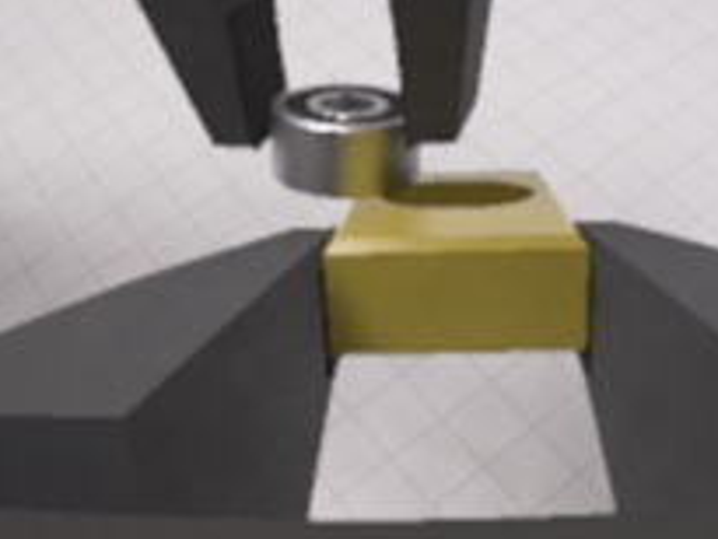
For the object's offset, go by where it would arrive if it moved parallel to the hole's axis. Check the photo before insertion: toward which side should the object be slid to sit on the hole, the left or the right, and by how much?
The right, 19 mm
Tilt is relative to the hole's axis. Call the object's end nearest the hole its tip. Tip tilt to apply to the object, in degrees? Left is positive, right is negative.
-5°
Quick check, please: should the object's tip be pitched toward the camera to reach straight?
Yes
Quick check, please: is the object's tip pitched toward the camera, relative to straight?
No
